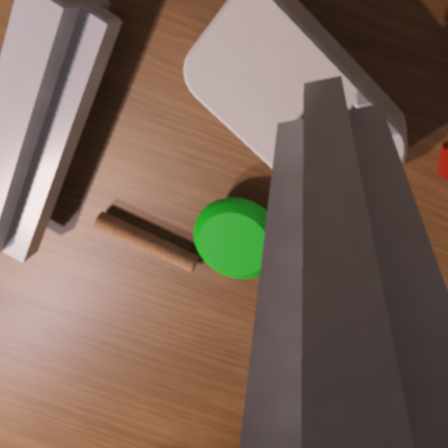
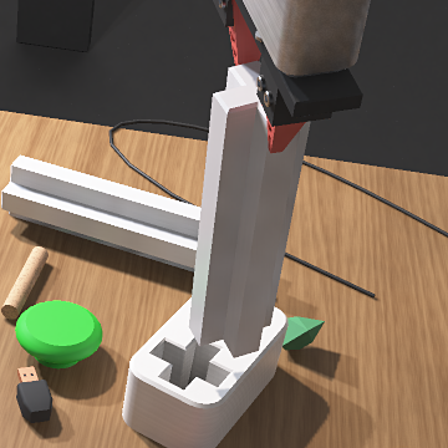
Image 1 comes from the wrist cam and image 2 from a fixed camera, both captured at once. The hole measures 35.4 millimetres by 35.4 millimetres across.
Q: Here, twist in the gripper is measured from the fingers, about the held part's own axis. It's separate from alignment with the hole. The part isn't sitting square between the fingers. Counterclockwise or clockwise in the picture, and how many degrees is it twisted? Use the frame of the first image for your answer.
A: Counterclockwise, 9°
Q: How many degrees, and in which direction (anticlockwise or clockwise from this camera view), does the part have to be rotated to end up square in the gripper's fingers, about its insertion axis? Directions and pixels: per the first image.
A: 9°, clockwise
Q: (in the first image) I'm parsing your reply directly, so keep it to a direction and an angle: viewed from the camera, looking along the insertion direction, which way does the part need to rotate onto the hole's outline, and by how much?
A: counterclockwise 36°
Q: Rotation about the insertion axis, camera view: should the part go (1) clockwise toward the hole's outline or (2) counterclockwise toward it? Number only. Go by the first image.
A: 2
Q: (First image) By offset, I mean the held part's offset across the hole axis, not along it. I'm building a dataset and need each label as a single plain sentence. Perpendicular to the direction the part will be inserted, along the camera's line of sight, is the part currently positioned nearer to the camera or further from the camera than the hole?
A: It is positioned nearer to the camera.
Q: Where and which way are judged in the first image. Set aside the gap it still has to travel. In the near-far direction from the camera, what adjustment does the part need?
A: Move it farther from the camera.
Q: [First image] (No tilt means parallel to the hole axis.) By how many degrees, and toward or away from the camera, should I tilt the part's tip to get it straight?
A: 4 degrees, away from the camera.
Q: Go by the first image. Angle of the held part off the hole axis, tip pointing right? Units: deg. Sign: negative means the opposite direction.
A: -10
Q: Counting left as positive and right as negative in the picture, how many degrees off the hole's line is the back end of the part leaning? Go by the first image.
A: -10°
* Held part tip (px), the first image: (331, 129)
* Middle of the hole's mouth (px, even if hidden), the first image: (333, 150)
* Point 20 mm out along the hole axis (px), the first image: (327, 166)
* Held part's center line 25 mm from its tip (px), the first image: (335, 161)
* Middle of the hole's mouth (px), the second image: (191, 361)
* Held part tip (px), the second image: (229, 327)
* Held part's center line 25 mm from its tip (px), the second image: (234, 291)
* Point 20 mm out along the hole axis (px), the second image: (198, 329)
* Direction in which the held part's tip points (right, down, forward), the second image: [0.04, 0.63, 0.78]
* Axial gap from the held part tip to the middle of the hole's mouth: 21.7 mm
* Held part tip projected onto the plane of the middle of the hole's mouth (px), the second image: (221, 362)
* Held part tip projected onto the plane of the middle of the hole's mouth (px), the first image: (337, 114)
